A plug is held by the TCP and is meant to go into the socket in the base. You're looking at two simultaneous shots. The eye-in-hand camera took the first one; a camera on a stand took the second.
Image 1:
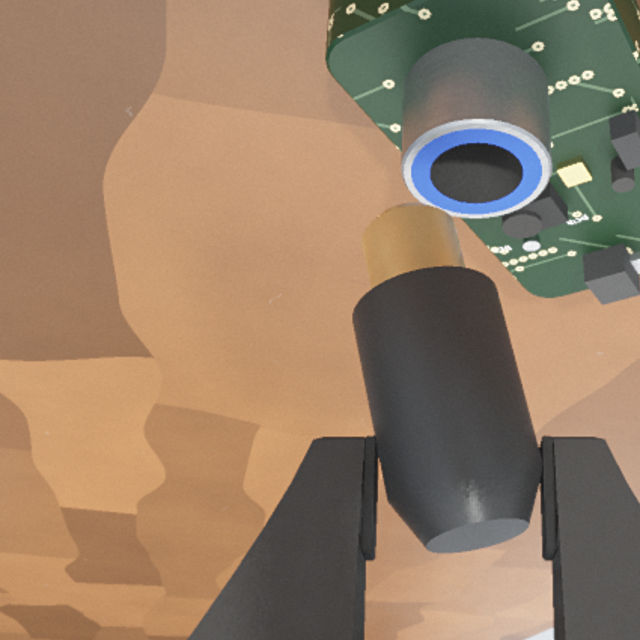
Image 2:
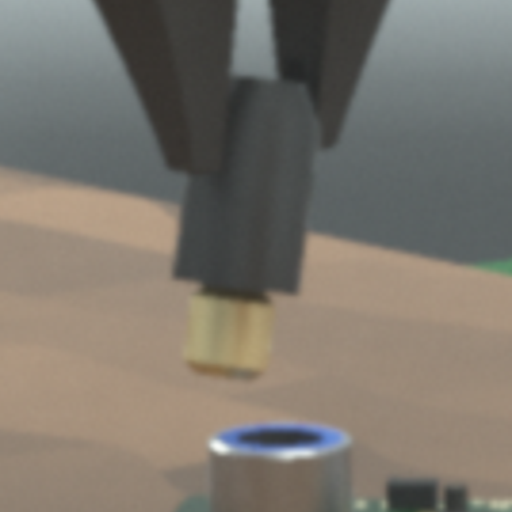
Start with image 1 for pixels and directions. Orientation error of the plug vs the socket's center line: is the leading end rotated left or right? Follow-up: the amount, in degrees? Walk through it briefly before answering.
Leading end at (406, 223)
30 mm back along its center line: (449, 413)
If it were straight, that would be at (401, 417)
The difference has a component of 48.4 px right
At about 7.68 px/mm, that's 48.4 / 7.68 = 6.3 mm
Its tail end leans asin(6.3 / 30) = 12° that way, so its leading end points left
=> 12 deg left
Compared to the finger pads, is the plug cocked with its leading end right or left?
Left
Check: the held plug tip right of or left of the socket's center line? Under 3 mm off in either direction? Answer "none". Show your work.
Leading end at (406, 223), socket at (476, 174)
Gap along the axis ≈ 11.1 mm
Pushed straight in, it lands at (407, 159)
Its miss has a component of 69.0 px left
Scale that way ≈ 6.76 px/mm
Offset = 69.0 / 6.76 = 10.2 mm
=> Left
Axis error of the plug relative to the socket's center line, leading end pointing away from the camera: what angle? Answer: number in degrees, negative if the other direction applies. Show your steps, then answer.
If it were straight, the plug would be seen about 55° from end-on
It's seen about 55° from end-on
Its tail end leans 55 - 55 = 0°
=> 0
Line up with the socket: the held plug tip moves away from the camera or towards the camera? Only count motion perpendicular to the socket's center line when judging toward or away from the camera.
Away
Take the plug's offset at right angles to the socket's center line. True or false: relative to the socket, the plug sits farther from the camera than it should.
False
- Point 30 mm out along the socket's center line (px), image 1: (477, 353)
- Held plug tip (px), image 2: (223, 376)
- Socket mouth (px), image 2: (280, 438)
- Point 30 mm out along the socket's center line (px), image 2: (279, 250)
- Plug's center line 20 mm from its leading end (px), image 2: (240, 249)
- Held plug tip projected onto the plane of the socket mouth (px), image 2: (224, 446)
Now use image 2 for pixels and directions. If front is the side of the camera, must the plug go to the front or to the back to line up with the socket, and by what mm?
To the back, 6.0 mm.
